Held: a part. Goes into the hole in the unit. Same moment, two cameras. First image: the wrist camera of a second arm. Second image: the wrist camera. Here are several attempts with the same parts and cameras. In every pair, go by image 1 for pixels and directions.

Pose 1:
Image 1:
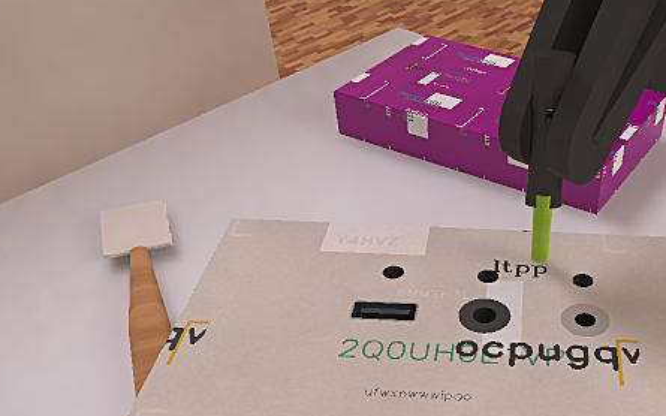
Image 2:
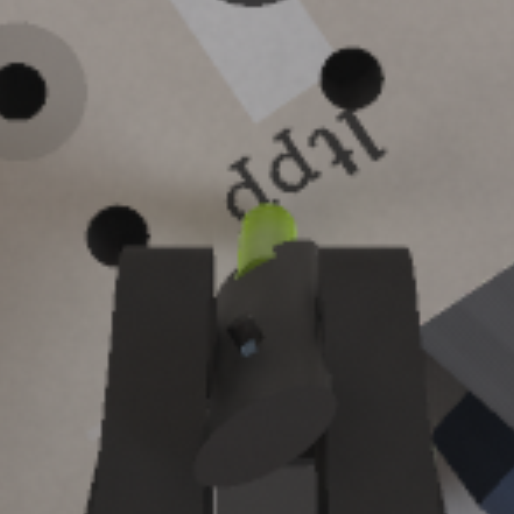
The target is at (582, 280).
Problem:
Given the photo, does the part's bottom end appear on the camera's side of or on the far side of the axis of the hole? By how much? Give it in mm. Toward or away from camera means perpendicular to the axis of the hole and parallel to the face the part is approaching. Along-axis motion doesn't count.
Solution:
5 mm to the far side

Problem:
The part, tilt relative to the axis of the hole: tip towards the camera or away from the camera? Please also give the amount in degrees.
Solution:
0.7° away

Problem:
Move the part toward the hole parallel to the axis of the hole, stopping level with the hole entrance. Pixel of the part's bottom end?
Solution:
(539, 262)

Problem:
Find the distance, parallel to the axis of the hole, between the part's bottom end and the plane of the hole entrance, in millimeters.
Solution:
1 mm

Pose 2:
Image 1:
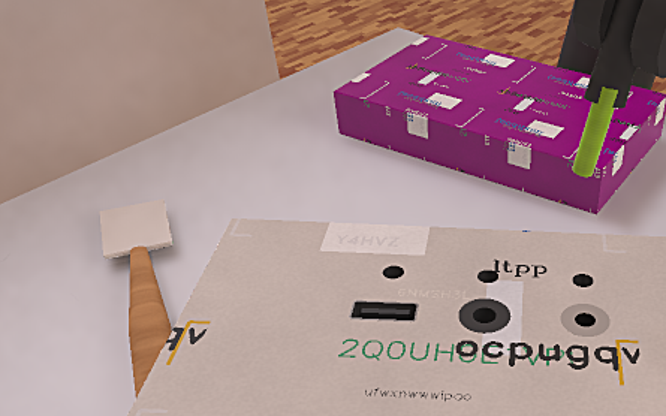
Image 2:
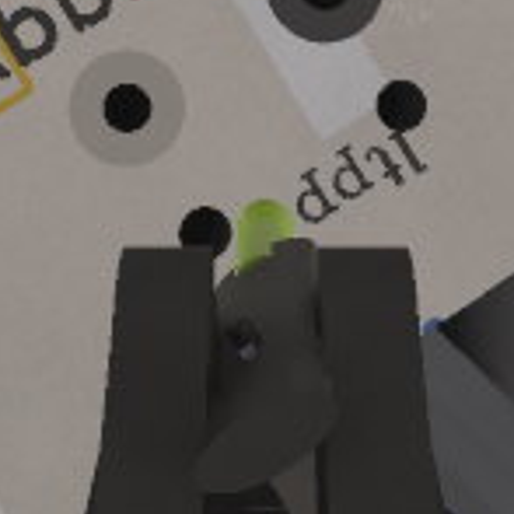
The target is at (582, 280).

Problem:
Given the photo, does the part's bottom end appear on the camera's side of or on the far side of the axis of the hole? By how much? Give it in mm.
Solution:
2 mm to the camera's side

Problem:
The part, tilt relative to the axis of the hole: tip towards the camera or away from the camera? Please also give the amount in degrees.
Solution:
3.9° towards

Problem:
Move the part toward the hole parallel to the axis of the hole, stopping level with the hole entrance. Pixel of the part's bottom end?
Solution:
(569, 284)

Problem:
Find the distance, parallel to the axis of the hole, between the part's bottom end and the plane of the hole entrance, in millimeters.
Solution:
26 mm

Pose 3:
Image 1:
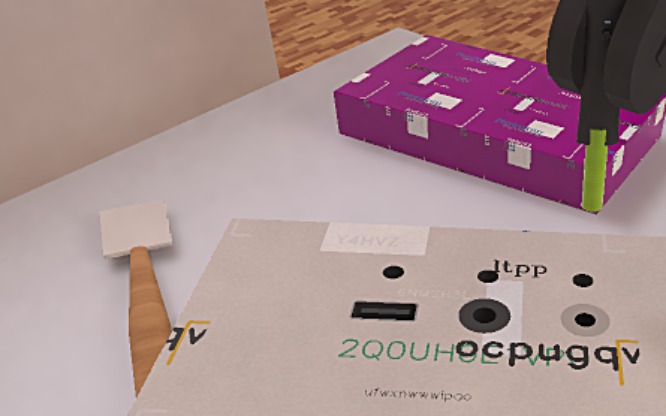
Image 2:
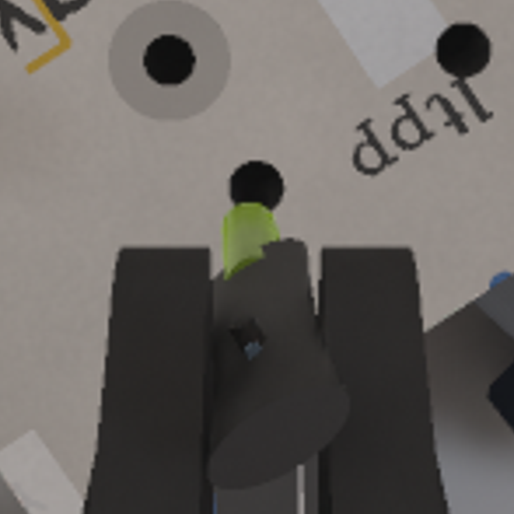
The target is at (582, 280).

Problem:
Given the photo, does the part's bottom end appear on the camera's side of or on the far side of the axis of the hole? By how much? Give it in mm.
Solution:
1 mm to the camera's side

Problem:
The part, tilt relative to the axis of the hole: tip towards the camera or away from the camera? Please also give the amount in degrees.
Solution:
0.5° towards

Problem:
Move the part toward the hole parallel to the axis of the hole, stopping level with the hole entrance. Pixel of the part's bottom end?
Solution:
(582, 283)

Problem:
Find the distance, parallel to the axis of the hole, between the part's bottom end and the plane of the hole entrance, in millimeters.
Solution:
19 mm

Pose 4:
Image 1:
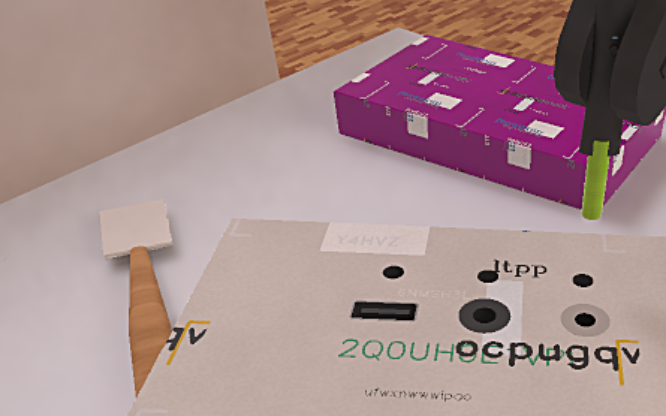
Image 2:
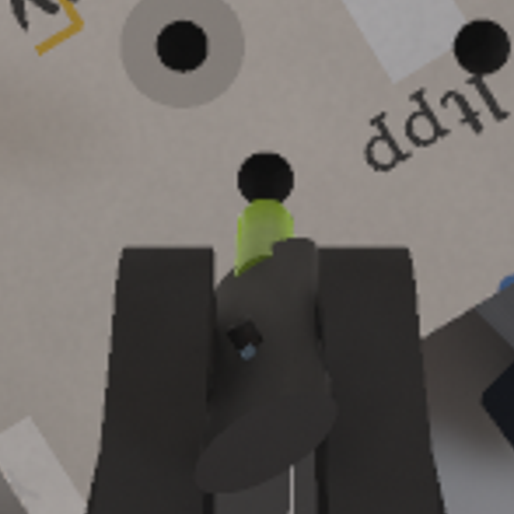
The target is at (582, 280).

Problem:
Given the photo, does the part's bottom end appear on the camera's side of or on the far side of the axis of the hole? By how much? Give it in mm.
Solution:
0 mm

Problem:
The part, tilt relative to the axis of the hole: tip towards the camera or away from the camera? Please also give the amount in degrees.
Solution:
0.0°

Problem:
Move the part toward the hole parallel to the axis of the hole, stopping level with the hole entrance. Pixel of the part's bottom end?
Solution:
(582, 280)

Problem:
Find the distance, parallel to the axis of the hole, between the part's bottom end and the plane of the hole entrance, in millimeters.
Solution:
16 mm

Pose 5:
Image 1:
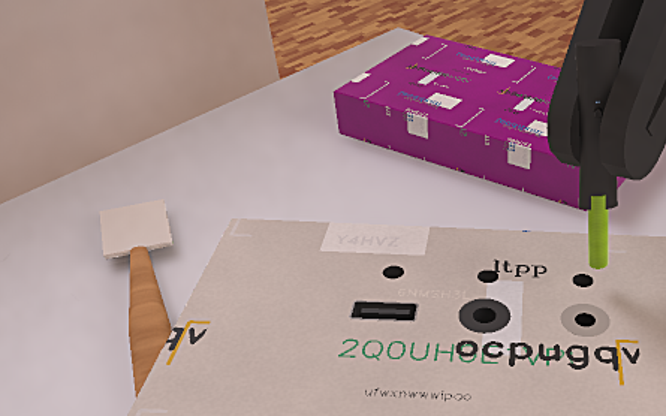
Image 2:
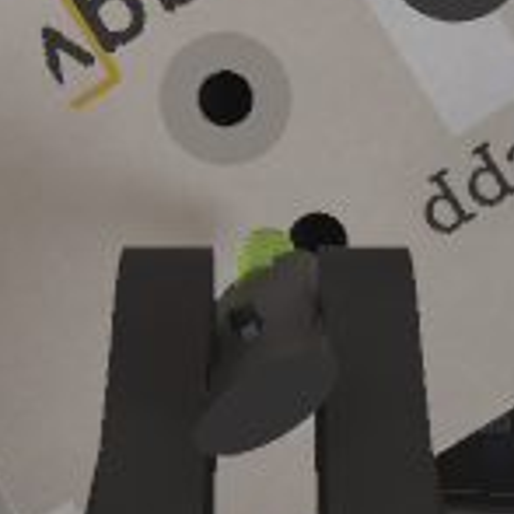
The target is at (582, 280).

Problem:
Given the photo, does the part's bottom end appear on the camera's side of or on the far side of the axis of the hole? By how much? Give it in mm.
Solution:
1 mm to the camera's side

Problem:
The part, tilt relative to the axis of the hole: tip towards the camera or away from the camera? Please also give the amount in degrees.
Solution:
1.6° towards

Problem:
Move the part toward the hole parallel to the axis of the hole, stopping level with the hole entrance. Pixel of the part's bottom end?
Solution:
(595, 286)

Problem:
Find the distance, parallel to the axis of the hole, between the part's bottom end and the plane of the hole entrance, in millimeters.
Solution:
6 mm
